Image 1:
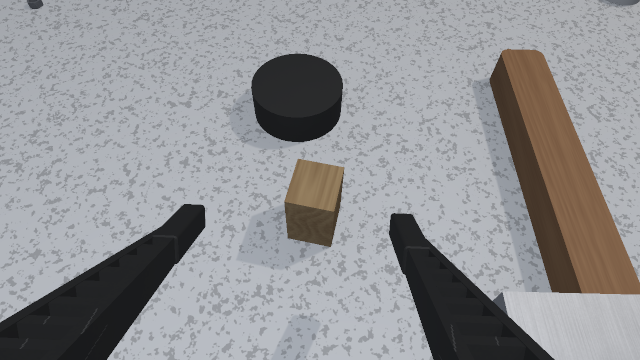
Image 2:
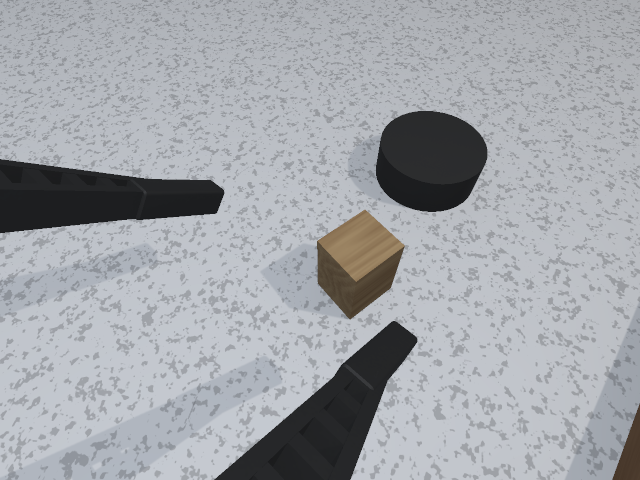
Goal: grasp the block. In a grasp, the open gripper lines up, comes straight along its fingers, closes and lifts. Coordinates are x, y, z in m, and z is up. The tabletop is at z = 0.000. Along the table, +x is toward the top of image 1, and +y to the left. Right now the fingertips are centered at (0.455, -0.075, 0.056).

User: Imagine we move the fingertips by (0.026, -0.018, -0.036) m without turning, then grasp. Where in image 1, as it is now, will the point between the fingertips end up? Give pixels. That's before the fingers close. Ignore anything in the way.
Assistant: (336, 211)

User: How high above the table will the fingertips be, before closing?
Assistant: 0.019 m

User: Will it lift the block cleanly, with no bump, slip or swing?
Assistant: Yes.
